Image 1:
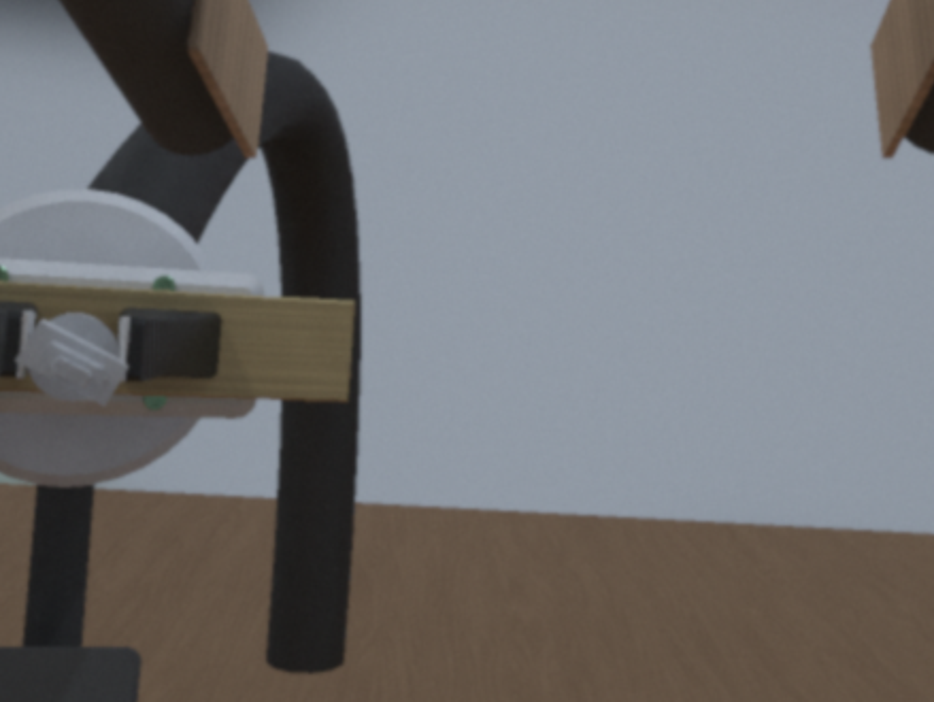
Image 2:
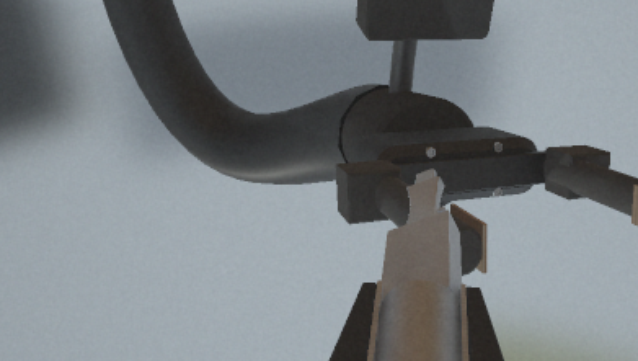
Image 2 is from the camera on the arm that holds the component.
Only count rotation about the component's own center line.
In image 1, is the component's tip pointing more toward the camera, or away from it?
Toward
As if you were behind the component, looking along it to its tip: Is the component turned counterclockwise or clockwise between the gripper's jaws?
Counterclockwise
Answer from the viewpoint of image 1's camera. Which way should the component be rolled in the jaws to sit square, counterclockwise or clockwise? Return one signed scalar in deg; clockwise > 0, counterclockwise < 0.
-26
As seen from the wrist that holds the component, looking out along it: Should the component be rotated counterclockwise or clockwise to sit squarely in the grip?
Clockwise
